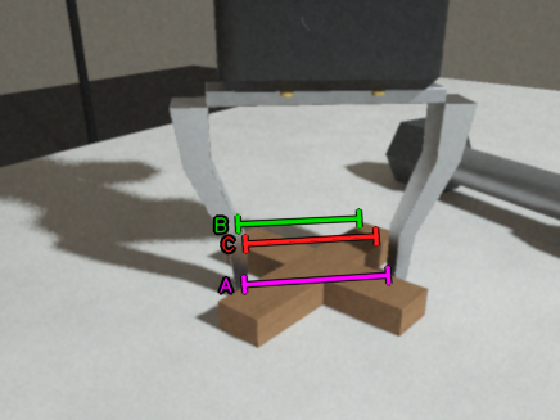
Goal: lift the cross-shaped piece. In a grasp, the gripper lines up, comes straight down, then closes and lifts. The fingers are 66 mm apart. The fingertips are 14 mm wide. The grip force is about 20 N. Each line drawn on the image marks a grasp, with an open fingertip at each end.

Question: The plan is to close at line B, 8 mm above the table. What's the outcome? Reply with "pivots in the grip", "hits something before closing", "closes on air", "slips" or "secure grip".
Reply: closes on air
